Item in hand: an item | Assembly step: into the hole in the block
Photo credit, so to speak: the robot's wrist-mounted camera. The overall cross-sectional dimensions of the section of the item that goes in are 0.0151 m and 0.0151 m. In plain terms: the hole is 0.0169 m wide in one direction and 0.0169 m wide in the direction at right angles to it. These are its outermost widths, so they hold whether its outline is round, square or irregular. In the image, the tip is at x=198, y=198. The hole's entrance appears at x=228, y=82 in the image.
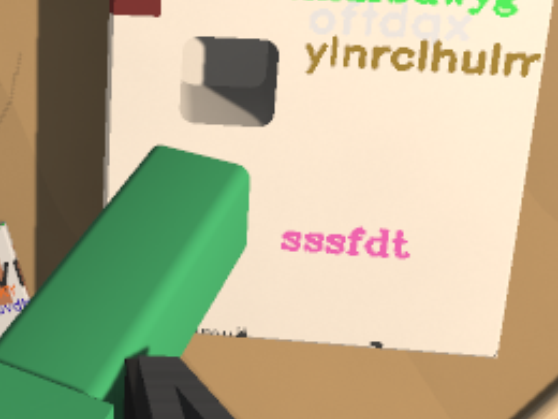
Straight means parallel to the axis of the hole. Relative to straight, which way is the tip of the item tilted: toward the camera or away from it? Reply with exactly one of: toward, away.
toward
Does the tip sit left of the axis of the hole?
yes
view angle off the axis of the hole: 22 degrees
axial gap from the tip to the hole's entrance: 43 mm
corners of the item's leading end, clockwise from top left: x=150, y=142, x=250, y=167, x=245, y=255, x=149, y=227
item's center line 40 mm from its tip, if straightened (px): x=206, y=364
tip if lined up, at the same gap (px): x=242, y=192
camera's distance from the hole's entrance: 21.1 cm
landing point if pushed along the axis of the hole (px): x=192, y=88
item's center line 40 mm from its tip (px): x=76, y=373
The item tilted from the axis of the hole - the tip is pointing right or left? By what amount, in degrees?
right, 23 degrees
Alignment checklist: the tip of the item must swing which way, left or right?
left
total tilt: 23 degrees
